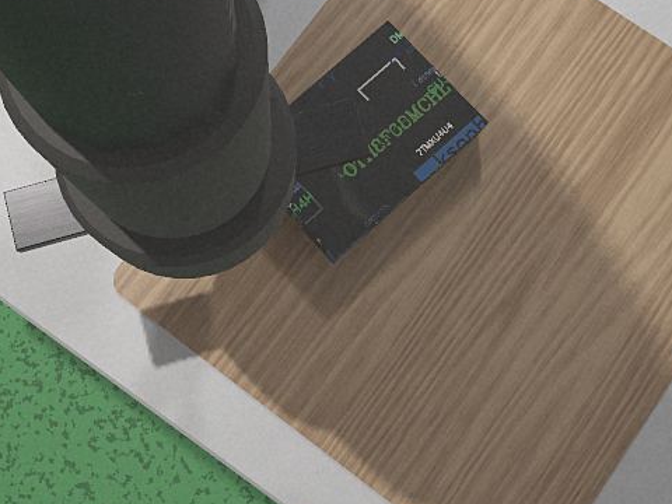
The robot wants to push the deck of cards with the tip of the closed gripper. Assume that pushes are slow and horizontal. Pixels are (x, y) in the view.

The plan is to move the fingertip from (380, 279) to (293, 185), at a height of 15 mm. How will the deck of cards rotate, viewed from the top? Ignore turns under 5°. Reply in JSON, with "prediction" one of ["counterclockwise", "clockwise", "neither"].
{"prediction": "clockwise"}
